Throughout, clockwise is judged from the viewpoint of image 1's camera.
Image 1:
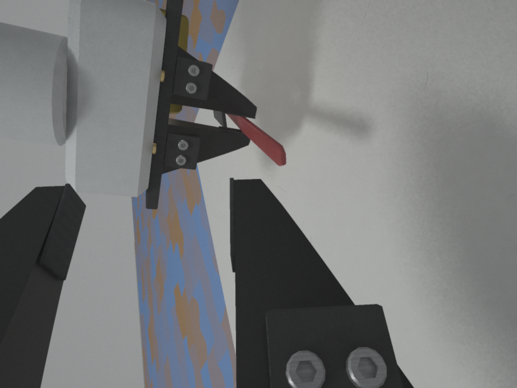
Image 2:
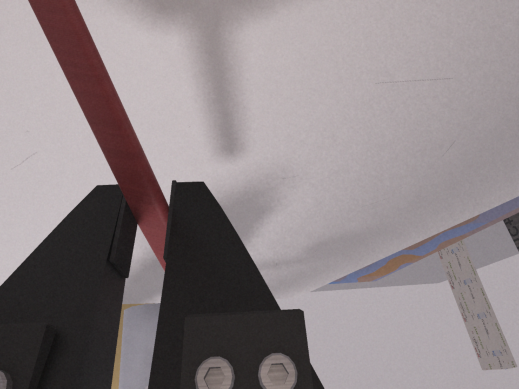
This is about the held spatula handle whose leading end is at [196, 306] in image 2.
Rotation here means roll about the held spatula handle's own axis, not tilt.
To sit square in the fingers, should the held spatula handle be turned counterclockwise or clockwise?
clockwise
